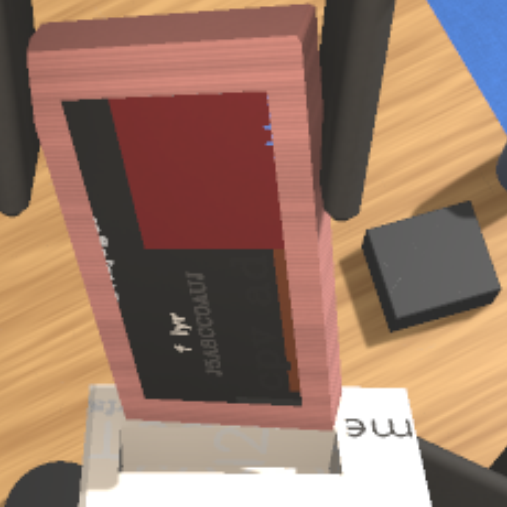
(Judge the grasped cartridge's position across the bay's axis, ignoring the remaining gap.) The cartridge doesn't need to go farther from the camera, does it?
No, it doesn't.

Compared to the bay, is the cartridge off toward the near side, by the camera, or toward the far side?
Toward the far side, 4.0 mm.

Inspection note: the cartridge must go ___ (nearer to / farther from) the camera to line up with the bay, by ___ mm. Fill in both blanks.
Nearer to, 4.0 mm

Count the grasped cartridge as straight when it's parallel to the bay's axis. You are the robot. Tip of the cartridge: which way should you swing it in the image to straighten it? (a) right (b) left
b

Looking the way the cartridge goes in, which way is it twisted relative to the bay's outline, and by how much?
Clockwise, 15.0°

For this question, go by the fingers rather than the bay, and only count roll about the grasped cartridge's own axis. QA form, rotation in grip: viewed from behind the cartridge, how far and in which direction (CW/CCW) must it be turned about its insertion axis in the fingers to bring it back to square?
15.0° CCW
